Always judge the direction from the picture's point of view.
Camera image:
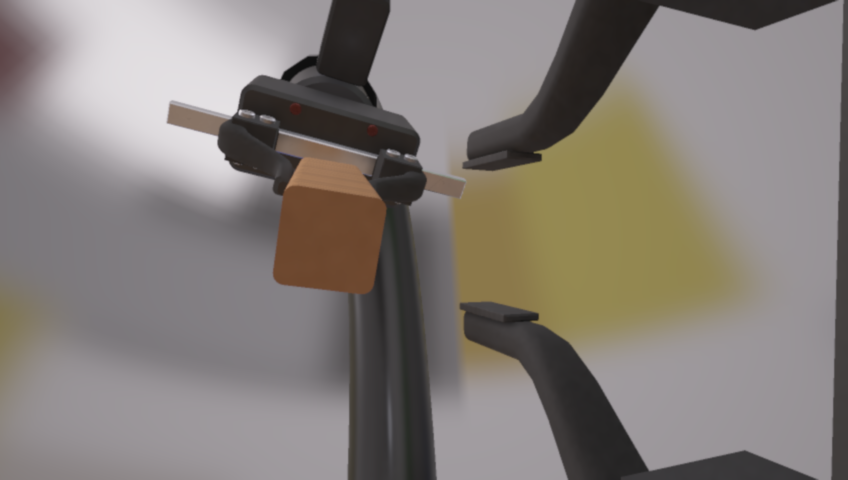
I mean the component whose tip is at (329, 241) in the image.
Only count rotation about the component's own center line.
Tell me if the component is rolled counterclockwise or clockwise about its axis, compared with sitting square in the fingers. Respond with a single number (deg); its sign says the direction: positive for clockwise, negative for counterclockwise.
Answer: -5
